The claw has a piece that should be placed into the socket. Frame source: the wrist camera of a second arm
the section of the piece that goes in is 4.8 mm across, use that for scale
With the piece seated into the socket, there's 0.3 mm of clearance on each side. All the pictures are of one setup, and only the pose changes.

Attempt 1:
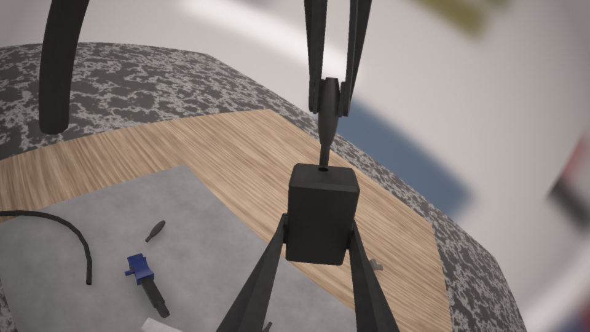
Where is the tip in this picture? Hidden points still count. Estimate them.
(323, 164)
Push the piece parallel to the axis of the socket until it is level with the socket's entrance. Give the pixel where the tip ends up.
(323, 169)
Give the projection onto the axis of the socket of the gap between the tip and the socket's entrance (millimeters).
2.4 mm

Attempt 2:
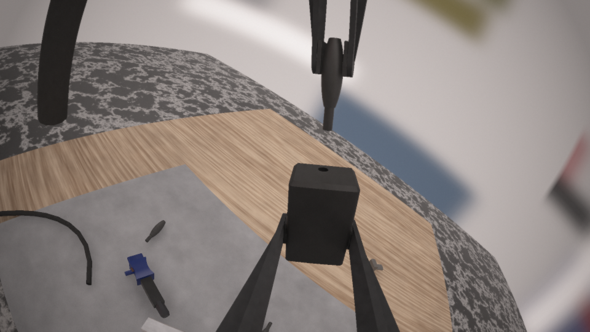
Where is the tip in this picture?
(327, 129)
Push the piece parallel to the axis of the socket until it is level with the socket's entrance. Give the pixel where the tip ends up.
(323, 169)
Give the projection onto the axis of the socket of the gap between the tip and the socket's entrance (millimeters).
21.5 mm

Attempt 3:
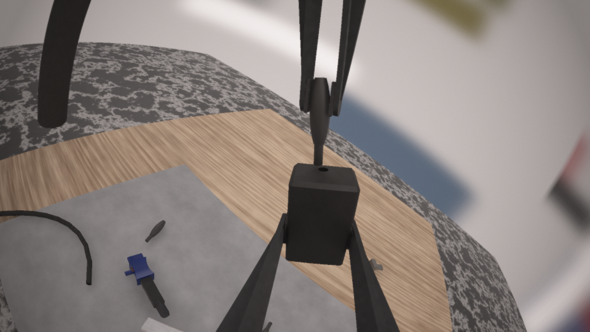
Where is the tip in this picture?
(318, 164)
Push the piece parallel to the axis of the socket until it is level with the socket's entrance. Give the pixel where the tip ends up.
(317, 167)
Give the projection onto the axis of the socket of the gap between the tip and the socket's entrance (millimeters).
2.0 mm

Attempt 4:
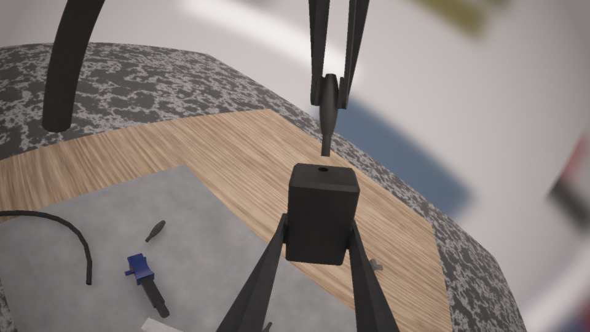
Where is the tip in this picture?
(325, 156)
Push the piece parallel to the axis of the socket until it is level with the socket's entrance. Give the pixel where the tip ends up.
(324, 166)
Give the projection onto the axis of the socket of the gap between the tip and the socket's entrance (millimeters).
6.1 mm

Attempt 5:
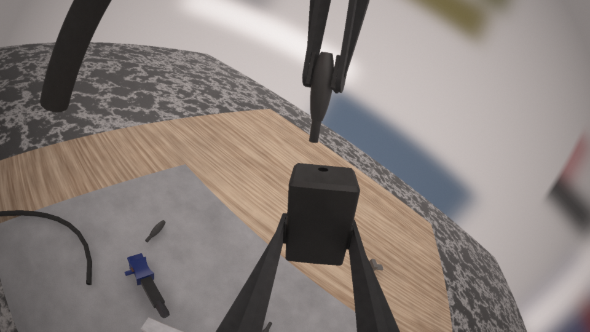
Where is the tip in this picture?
(313, 141)
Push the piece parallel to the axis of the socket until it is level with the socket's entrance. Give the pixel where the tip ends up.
(311, 167)
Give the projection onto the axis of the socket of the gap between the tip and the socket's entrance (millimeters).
14.4 mm

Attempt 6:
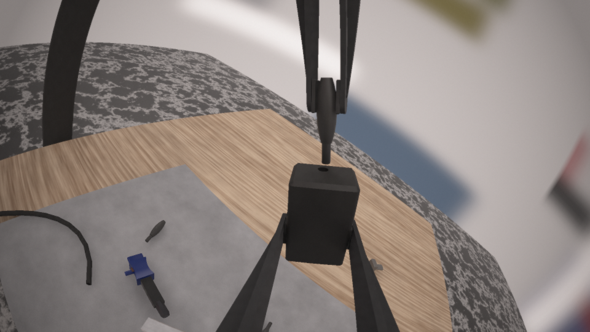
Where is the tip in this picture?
(326, 162)
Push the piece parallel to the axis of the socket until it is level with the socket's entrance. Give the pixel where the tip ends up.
(325, 166)
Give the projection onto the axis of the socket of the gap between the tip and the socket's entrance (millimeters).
2.3 mm

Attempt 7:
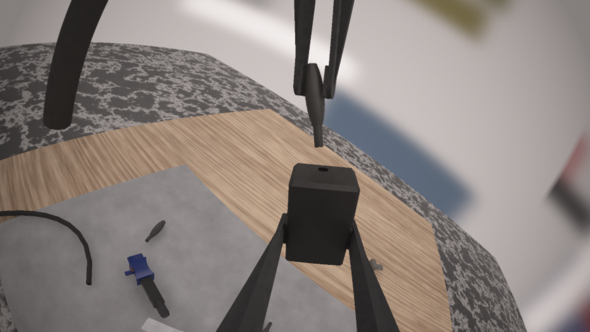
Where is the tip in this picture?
(319, 147)
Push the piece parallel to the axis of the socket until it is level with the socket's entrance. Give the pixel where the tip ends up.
(317, 165)
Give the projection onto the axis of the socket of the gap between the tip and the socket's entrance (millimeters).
10.7 mm

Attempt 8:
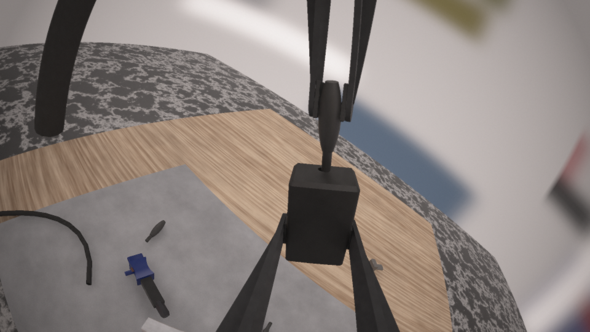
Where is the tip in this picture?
(325, 169)
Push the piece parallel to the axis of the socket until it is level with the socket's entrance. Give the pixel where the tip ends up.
(325, 172)
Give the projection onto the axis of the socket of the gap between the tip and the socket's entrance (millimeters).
1.6 mm
